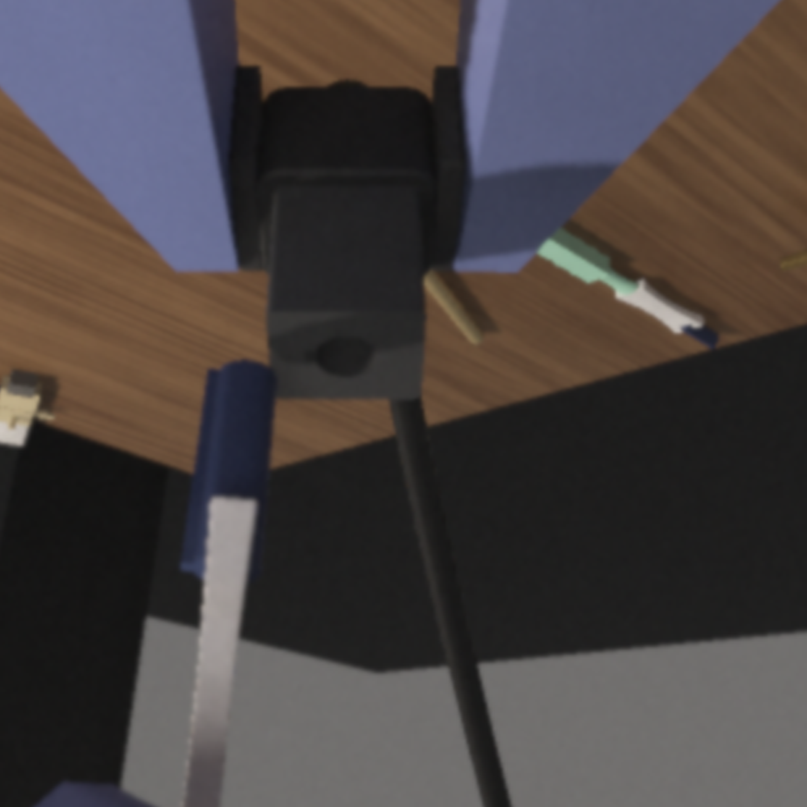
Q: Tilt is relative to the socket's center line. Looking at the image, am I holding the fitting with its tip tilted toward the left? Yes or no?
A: No

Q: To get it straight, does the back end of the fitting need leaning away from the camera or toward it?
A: Toward the camera

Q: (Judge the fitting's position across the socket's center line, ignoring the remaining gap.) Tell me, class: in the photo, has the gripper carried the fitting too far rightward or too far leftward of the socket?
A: It has carried it too far leftward.

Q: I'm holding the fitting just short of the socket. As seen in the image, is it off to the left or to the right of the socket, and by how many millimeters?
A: To the left, 7.7 mm

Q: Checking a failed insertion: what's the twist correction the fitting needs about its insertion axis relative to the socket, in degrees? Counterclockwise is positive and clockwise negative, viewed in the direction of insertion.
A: 7°
